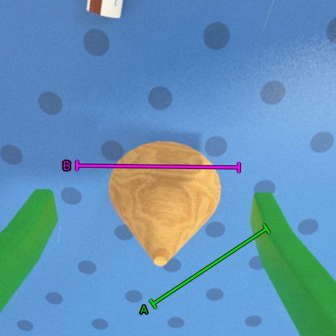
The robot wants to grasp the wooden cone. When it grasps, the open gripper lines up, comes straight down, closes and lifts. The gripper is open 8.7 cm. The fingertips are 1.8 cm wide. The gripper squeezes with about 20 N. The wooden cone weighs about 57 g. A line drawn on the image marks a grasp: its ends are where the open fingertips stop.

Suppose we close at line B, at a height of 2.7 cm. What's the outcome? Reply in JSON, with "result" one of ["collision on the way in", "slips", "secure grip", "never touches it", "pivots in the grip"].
{"result": "never touches it"}
